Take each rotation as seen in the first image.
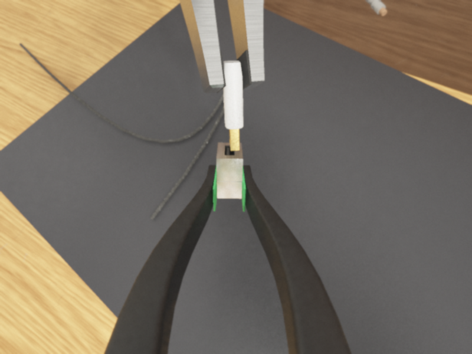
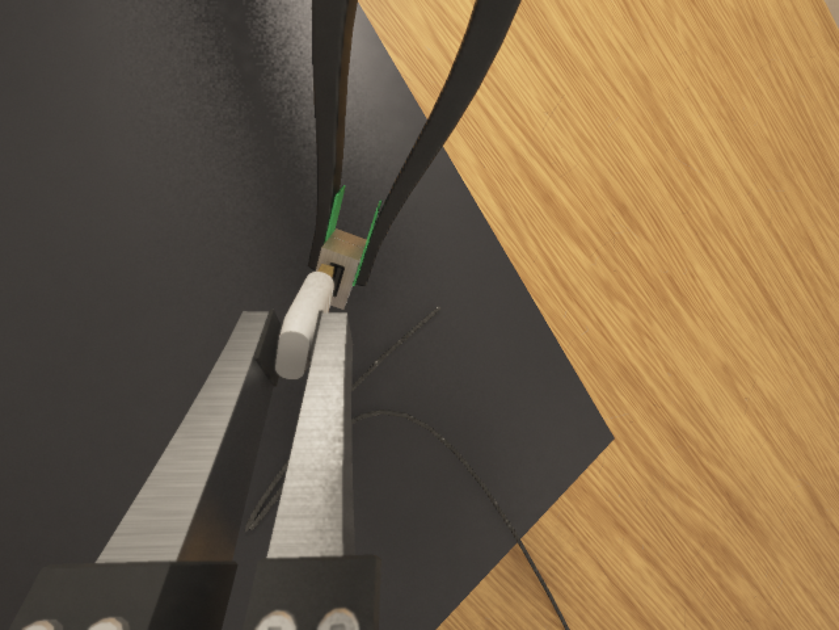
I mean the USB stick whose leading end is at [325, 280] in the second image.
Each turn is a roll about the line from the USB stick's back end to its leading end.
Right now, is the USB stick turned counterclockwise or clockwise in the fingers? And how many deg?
16° clockwise
